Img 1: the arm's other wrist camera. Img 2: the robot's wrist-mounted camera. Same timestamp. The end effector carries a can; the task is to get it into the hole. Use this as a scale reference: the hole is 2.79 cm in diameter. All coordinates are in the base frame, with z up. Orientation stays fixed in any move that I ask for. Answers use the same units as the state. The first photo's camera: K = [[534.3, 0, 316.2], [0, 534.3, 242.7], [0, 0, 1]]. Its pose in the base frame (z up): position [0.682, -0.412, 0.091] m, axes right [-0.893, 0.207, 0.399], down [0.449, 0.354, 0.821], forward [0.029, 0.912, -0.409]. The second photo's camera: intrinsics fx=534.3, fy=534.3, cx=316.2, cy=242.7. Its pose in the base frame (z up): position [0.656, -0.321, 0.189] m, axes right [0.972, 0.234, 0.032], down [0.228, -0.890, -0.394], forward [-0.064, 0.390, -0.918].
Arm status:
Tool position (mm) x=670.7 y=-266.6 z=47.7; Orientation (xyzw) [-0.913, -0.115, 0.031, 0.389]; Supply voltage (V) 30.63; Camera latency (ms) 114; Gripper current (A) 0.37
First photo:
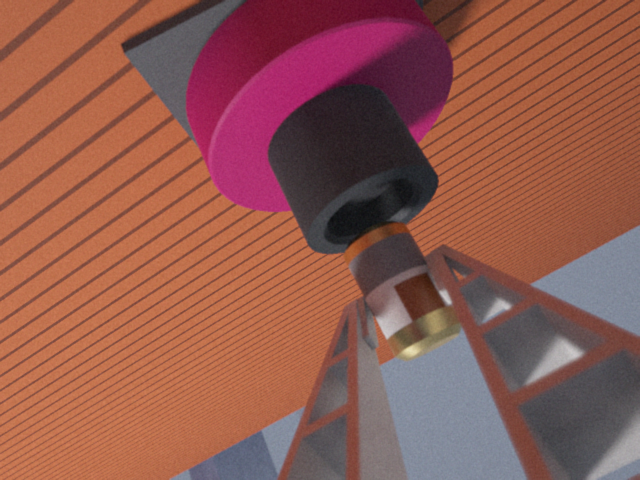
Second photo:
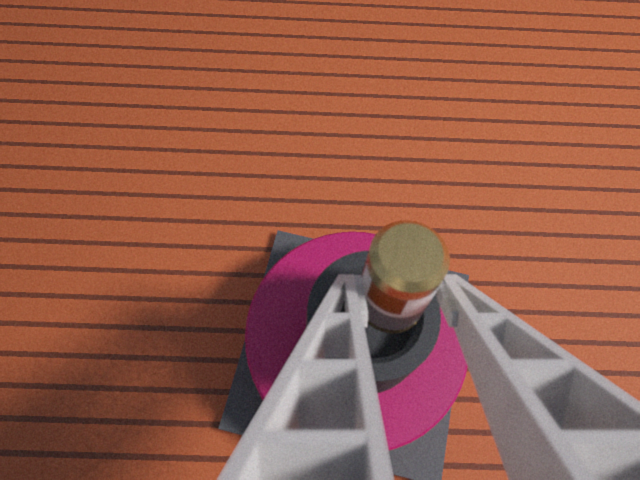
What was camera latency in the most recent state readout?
114 ms

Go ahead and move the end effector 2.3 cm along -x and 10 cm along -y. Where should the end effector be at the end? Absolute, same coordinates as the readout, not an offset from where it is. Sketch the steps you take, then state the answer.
Now at x=670.7 y=-266.6 z=47.7
Move by x=-23.0 y=-100.0 z=0.0
x: 670.7 - 23.0 = 647.7
y: -266.6 - 100.0 = -366.6
z: 47.7 + 0.0 = 47.7
So: x=647.7 y=-366.6 z=47.7
